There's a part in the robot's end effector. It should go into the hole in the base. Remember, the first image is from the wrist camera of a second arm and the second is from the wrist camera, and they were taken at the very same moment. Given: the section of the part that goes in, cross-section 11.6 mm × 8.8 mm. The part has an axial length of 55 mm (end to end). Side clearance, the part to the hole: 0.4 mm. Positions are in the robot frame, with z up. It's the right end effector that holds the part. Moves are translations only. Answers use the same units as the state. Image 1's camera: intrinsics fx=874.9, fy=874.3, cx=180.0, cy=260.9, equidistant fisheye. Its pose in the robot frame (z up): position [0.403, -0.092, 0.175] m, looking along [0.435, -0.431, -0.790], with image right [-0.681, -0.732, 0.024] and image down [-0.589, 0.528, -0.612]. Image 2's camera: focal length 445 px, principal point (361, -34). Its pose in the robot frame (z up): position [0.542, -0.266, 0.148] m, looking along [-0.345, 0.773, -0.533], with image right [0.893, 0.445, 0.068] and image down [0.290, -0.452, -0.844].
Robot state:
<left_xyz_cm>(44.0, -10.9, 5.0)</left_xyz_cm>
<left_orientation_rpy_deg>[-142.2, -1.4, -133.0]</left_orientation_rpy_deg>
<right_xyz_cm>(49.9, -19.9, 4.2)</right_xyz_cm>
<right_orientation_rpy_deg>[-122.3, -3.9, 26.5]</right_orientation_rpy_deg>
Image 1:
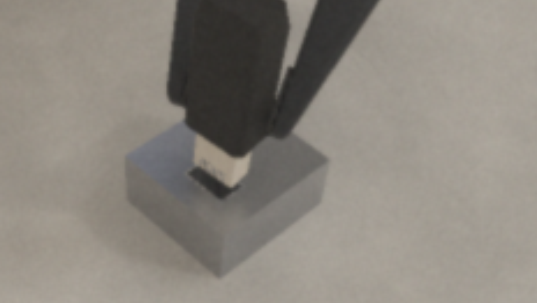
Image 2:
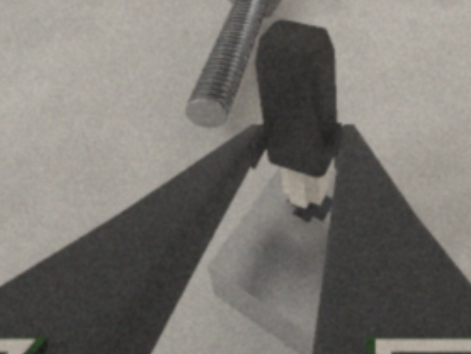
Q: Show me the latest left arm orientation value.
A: [-142.2, -1.4, -133.0]

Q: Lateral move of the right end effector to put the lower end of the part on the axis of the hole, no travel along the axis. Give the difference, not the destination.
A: (0.1, 0.0, 0.0)
